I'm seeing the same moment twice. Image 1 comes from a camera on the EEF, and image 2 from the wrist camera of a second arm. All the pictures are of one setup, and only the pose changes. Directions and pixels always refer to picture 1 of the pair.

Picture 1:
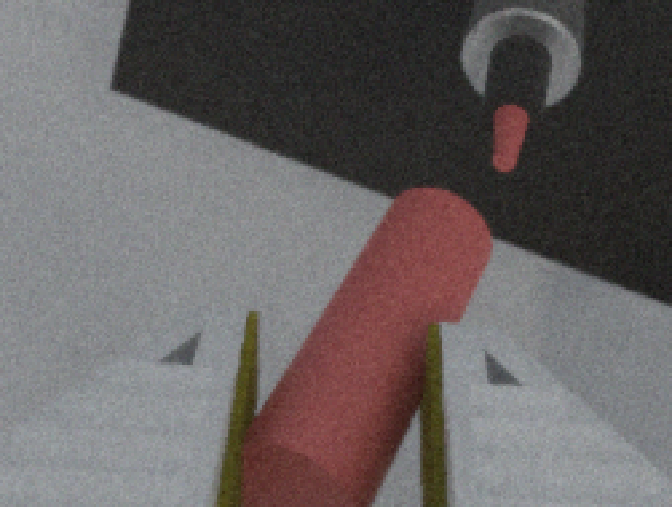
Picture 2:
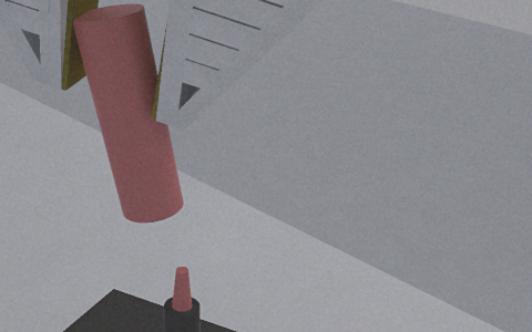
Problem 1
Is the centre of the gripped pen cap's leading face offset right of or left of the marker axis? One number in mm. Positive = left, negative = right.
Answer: 5.2
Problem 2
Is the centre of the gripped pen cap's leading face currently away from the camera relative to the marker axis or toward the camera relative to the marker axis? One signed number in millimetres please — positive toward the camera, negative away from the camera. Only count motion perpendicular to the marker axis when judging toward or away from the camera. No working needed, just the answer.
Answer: -0.9
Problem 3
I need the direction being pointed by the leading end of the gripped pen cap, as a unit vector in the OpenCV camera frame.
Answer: [0.40, -0.43, 0.81]

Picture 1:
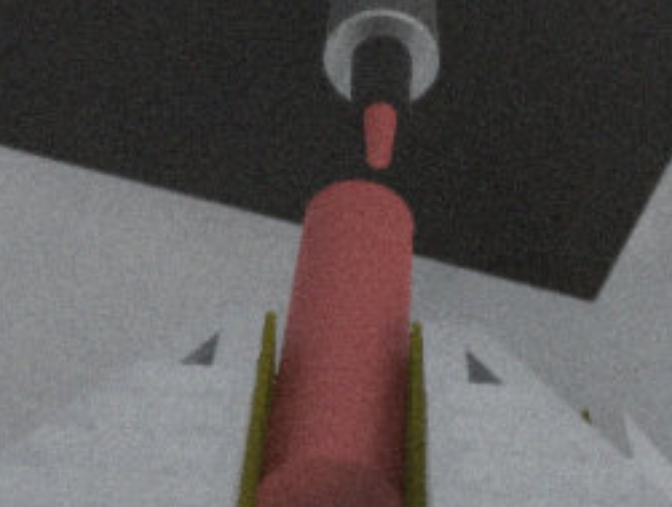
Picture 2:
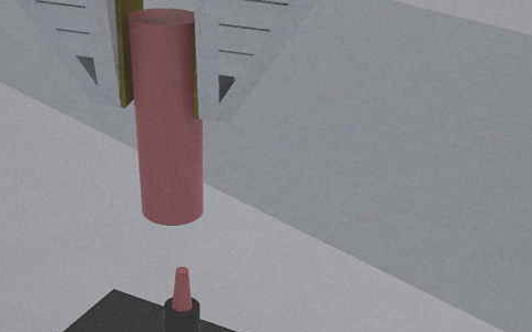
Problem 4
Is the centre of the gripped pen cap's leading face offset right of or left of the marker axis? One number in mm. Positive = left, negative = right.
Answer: 1.9
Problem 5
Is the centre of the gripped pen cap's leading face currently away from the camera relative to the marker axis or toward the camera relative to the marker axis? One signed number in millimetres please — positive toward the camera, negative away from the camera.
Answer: 0.5
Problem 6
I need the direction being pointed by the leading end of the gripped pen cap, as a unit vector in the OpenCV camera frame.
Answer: [0.07, -0.45, 0.89]

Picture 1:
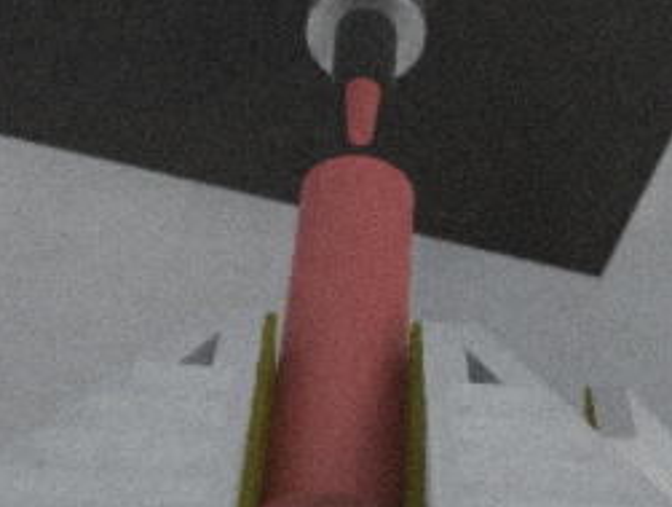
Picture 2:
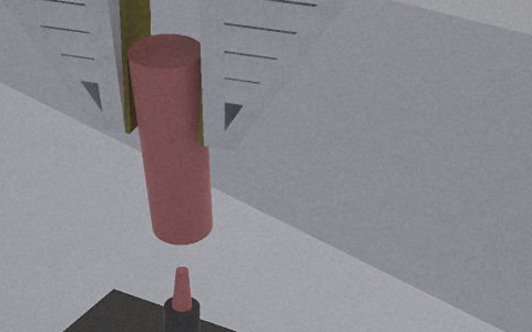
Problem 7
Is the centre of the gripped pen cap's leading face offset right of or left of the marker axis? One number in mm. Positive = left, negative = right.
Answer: -0.1
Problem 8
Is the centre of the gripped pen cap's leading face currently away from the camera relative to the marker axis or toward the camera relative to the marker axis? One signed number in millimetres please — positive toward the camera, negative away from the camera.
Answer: 0.0
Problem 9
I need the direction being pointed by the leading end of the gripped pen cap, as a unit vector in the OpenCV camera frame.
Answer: [0.07, -0.63, 0.78]

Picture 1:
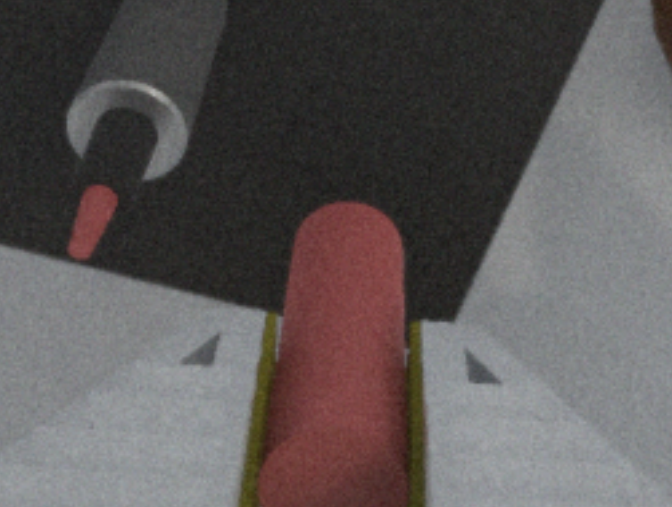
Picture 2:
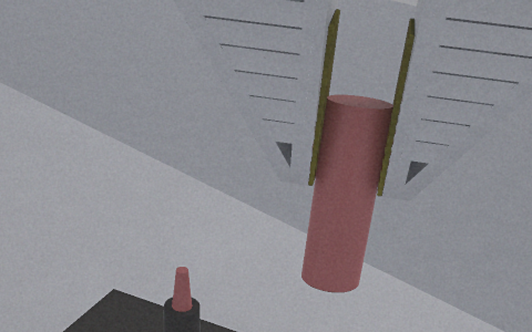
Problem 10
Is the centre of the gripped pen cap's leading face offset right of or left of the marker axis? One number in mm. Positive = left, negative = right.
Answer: -27.3
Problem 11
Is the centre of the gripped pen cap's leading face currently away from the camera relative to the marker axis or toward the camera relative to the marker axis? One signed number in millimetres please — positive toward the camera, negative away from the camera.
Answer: 8.6
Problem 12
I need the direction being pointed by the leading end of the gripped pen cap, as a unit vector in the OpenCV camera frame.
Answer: [0.03, -0.31, 0.95]
